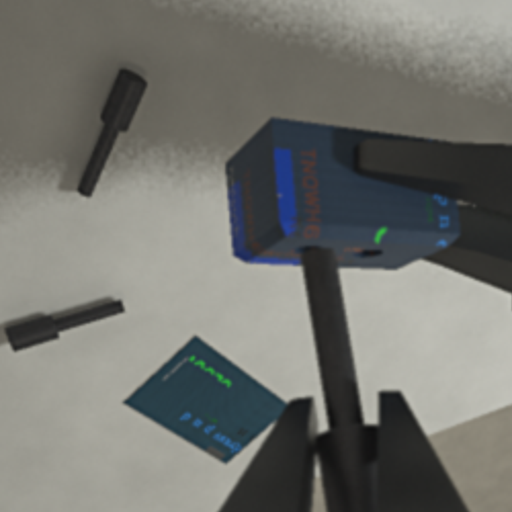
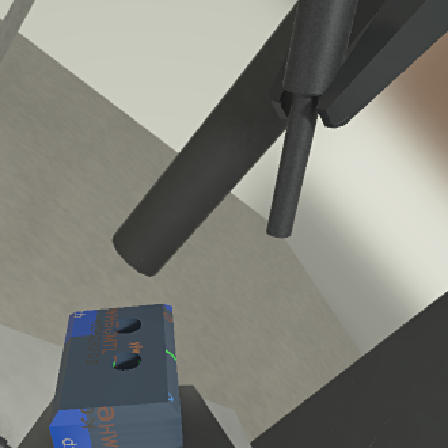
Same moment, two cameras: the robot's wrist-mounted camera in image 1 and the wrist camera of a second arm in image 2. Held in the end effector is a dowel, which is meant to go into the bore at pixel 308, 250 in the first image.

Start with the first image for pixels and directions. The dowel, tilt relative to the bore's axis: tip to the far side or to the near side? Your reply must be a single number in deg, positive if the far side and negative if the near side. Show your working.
If it were straight, the dowel would be seen about 76° from end-on
It's seen about 69° from end-on
Its tail end leans 76 - 69 = 7° to the near side, so its tip points to the far side
Answer: +7
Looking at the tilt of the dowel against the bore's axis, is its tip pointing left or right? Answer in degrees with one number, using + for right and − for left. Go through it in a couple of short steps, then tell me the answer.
Tip at [317, 254]
30 mm back along its center line: [345, 418]
If it were straight, that would be at [332, 422]
The difference has a component of 12.9 px right
At about 5.71 px/mm, that's 12.9 / 5.71 = 2.3 mm
Its tail end leans asin(2.3 / 30) = 4° that way, so its tip points left
Answer: -4
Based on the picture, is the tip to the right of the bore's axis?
Yes
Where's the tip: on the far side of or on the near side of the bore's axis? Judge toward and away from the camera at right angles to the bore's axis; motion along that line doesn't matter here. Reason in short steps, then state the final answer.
The first image: tip at [317, 254], bore at [308, 250]
The second image: tip at [278, 232], bore at [126, 325]
Let g be the gap along the axis, d the offset away from the first image's camera, and s the offset to the right in the first image
s ≈ 1.9 mm
In the first image it looks 0.9 mm out along the axis: 0.97 g + 0.25 d = 0.9
In the second image it looks 41.9 mm across the axis (right is positive): -0.93 d + 0.38 s = 41.9
Solving: g = 12.3 mm, d = -44.3 mm
Answer: Near side
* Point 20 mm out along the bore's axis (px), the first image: [315, 336]
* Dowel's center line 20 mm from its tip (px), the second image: [296, 149]
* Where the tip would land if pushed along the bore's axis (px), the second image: [275, 277]
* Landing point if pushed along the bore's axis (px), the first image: [312, 185]
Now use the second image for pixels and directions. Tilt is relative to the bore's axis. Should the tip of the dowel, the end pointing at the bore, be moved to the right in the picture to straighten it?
Yes
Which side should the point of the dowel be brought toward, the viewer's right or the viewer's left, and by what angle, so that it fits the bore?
The viewer's right, 8°
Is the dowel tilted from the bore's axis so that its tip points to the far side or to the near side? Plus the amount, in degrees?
0 degrees
